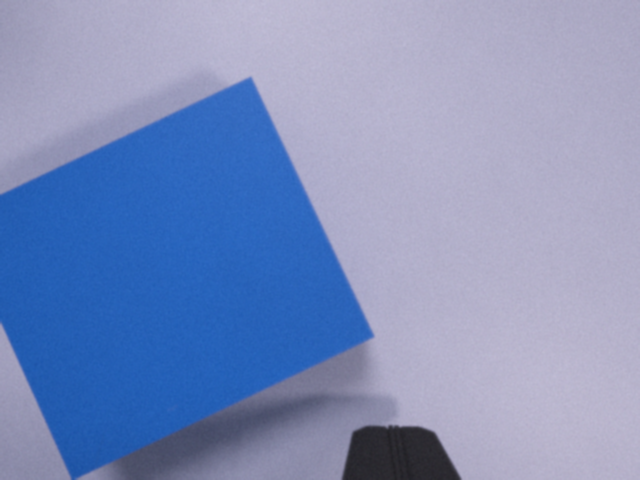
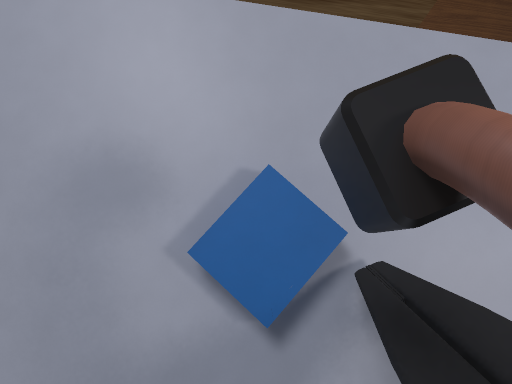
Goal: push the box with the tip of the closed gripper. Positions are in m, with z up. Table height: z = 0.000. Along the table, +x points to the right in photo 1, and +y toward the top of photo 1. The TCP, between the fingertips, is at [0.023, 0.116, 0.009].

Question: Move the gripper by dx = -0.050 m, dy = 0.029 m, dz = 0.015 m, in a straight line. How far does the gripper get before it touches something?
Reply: About 0.022 m
